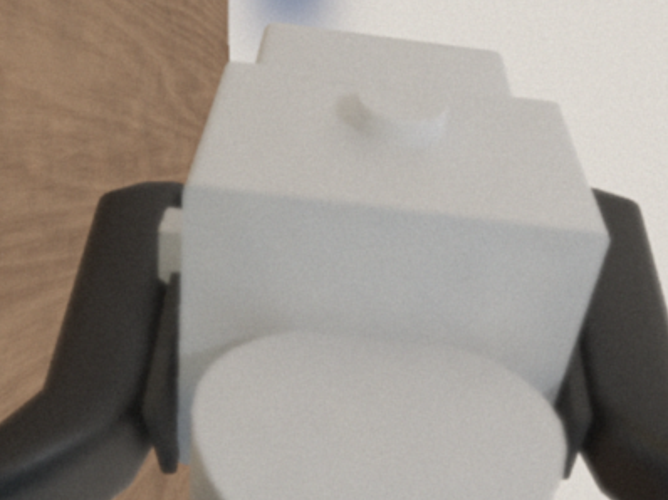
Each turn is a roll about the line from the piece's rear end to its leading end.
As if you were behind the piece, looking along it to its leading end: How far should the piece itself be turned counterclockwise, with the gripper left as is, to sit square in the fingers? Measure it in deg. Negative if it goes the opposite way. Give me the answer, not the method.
+7

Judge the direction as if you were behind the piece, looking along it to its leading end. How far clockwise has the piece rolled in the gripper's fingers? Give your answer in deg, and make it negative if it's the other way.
+7
